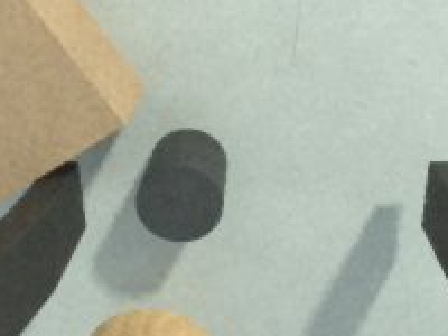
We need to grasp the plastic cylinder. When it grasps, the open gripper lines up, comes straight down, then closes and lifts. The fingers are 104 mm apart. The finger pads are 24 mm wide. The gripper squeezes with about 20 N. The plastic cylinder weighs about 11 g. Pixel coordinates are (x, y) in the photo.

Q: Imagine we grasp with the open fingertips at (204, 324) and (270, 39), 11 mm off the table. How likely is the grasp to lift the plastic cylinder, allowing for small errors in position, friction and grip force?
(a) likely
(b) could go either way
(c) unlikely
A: b
